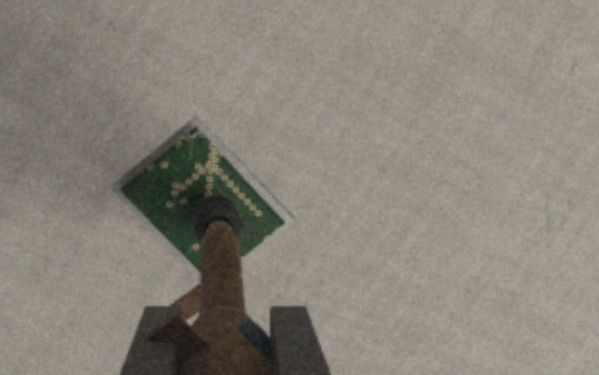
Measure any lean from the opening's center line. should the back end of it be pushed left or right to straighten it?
right
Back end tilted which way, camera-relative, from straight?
Away from the camera.
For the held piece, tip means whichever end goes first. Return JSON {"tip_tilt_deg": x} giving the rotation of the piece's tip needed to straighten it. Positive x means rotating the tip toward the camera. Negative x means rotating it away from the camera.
{"tip_tilt_deg": -2}
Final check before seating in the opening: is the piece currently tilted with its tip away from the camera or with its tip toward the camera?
It is tilted with its tip 2° toward the camera.
